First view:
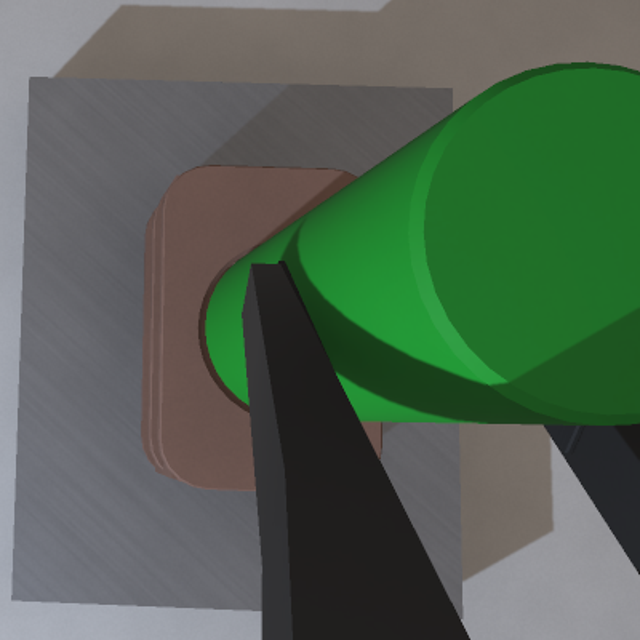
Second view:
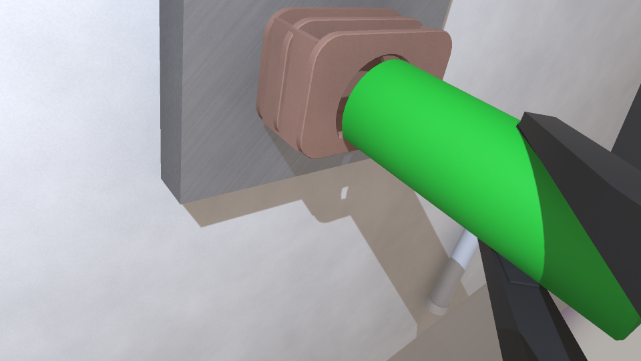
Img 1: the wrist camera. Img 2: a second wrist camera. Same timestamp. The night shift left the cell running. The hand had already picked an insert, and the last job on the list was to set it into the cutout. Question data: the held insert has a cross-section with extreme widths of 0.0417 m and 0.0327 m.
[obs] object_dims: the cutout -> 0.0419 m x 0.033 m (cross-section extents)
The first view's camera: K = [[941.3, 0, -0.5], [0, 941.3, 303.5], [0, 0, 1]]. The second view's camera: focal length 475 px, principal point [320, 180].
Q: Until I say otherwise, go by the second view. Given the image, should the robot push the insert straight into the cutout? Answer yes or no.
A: Yes. It's lined up and straight, so push it straight in.
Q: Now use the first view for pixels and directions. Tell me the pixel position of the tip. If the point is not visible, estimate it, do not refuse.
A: [293, 330]
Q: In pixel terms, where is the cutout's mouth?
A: [291, 331]
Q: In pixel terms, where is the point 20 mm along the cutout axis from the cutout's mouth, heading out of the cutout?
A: [318, 322]
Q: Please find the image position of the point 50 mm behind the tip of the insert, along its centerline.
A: [374, 306]
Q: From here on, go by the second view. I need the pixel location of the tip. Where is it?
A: [379, 106]
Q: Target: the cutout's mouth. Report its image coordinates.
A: [377, 104]
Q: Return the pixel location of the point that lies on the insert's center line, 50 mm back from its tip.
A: [473, 165]
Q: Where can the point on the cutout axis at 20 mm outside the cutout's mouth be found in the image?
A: [410, 125]
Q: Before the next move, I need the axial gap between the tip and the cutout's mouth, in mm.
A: 1 mm
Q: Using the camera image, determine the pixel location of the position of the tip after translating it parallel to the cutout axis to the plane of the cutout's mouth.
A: [377, 105]
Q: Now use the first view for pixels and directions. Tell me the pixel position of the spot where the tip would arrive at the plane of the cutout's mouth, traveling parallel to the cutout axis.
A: [291, 331]
